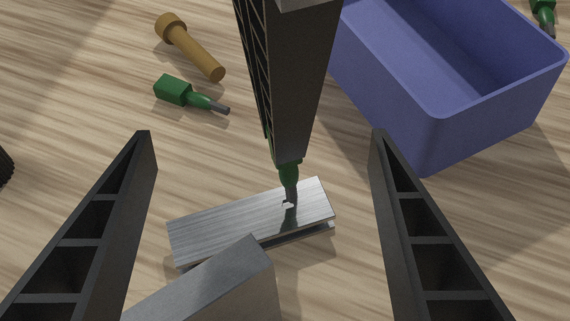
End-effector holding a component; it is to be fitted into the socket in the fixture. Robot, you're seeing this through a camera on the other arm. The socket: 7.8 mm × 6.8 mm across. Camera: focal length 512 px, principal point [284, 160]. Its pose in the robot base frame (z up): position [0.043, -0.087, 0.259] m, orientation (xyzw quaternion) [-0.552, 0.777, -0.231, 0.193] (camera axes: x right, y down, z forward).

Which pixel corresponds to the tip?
[292, 199]
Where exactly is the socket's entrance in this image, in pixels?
[288, 204]
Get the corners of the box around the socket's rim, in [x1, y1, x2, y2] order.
[281, 198, 294, 209]
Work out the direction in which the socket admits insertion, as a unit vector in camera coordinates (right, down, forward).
[0.04, 0.57, 0.82]
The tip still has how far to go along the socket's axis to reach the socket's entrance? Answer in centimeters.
0.1 cm
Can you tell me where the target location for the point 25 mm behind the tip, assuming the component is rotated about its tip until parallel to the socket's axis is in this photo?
[290, 174]
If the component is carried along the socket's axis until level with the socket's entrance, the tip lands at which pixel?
[292, 199]
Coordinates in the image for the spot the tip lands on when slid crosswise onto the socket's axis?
[287, 203]
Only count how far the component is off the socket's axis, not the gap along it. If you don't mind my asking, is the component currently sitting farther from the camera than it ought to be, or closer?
farther
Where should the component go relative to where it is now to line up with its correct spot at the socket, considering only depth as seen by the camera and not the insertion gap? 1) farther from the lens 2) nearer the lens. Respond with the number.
2
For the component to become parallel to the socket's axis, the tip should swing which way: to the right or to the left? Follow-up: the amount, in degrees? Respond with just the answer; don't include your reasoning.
left, 2°
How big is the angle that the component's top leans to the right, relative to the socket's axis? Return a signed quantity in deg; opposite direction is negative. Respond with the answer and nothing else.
-2
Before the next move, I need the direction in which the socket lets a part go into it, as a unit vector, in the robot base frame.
[0.00, 0.00, -1.00]
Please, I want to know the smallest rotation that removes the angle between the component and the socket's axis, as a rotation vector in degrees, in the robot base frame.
[0, -9, 0]
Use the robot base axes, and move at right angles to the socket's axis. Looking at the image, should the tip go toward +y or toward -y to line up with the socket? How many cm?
+y, 0.3 cm
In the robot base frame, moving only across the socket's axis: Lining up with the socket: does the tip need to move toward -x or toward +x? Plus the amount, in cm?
-x, 0.2 cm
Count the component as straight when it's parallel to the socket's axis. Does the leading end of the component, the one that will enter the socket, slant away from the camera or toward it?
toward
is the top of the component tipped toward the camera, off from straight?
no
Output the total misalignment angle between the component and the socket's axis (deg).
9°
